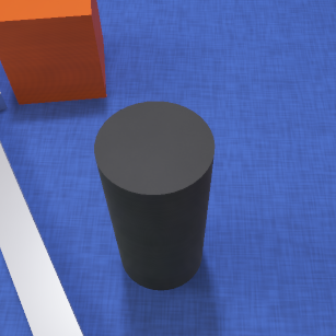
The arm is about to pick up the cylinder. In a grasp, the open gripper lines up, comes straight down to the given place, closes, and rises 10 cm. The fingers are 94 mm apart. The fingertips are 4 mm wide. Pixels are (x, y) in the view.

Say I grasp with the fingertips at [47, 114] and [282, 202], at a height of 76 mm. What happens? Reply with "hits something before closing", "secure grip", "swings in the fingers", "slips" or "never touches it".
secure grip
